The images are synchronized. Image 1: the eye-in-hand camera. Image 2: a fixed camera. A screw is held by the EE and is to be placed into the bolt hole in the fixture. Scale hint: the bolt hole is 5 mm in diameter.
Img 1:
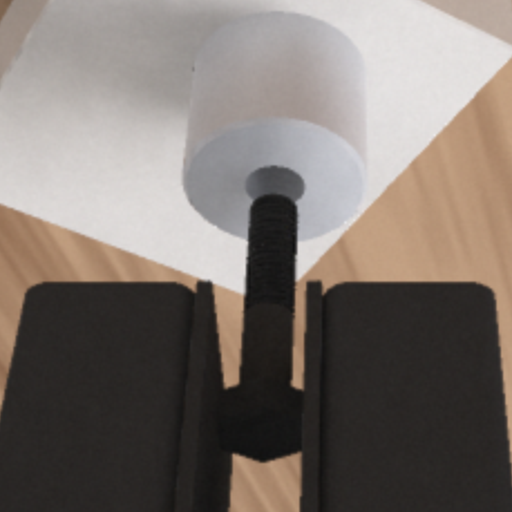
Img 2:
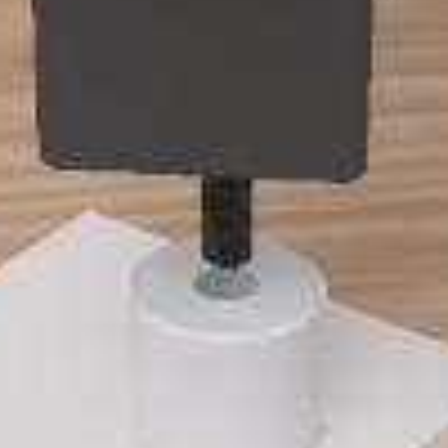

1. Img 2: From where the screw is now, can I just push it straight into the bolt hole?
Yes. It's lined up and straight, so guide it straight in.
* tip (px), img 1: (274, 208)
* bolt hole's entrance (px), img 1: (275, 186)
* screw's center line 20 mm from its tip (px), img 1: (263, 419)
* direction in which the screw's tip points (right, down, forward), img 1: [0.00, -0.72, 0.70]
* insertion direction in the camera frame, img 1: [0.00, -0.72, 0.70]
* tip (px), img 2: (227, 256)
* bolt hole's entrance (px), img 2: (226, 284)
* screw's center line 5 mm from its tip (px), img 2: (227, 198)
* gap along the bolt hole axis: 2.5 mm
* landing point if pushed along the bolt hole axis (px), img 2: (227, 284)
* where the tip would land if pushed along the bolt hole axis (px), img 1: (275, 186)
